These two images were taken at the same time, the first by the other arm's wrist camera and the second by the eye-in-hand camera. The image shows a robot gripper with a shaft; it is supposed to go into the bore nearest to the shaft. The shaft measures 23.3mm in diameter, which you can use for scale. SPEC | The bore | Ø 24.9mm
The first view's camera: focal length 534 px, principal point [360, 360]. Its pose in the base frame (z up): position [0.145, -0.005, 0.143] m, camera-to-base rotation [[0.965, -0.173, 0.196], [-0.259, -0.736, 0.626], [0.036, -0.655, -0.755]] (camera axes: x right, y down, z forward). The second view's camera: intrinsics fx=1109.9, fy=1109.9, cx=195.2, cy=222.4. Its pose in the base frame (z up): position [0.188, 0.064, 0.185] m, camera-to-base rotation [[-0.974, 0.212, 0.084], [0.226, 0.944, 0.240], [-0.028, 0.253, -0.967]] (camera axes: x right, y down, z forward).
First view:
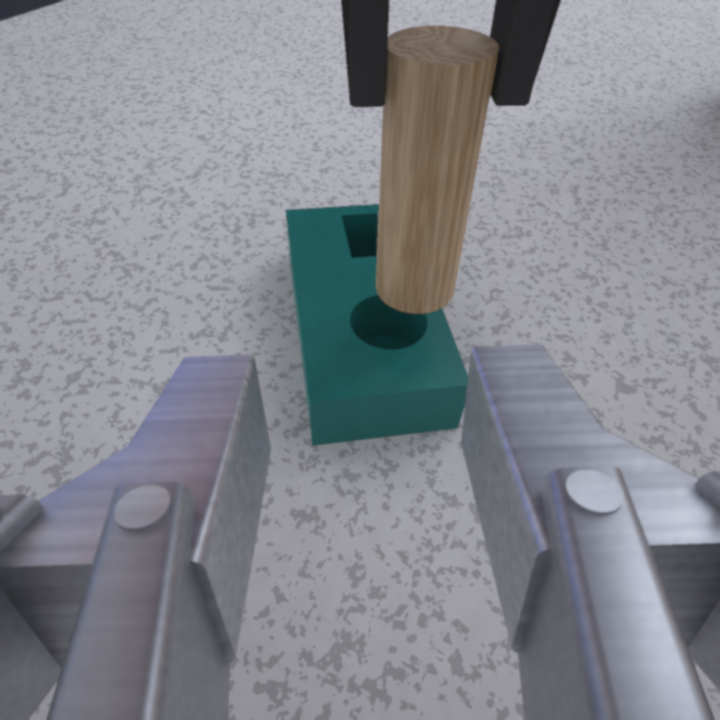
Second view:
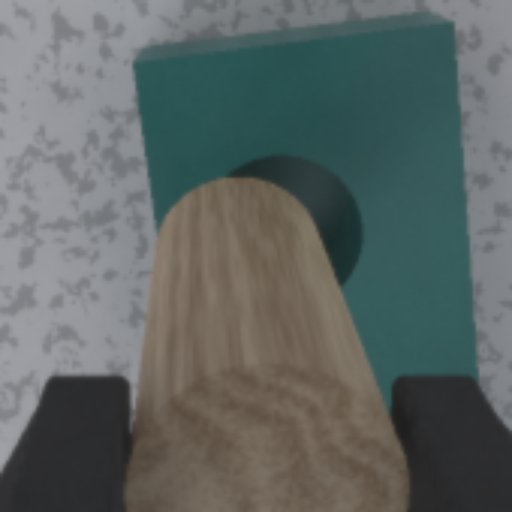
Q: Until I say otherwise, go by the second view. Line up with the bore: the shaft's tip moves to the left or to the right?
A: Right
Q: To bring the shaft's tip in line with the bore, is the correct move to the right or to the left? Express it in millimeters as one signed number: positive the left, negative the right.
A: -6.5
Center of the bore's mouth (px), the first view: [388, 320]
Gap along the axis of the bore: 15.1 mm
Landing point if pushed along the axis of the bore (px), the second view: [237, 230]
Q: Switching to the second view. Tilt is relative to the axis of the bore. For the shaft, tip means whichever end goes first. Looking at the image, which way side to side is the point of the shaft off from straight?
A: Left
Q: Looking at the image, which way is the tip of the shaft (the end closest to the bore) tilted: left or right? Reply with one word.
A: left
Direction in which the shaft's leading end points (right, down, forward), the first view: [-0.01, 0.66, 0.75]
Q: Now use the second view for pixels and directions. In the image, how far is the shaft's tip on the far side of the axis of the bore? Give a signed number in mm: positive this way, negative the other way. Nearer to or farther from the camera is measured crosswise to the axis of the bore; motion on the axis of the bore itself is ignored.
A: -1.5
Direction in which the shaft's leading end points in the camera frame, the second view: [0.00, -0.27, 0.96]
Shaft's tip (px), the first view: [415, 286]
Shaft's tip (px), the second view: [237, 258]
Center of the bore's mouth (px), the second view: [280, 236]
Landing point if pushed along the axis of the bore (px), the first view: [409, 322]
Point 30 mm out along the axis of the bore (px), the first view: [397, 243]
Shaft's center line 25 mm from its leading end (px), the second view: [245, 322]
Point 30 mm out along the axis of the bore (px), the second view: [291, 299]
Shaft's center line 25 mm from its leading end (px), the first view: [423, 213]
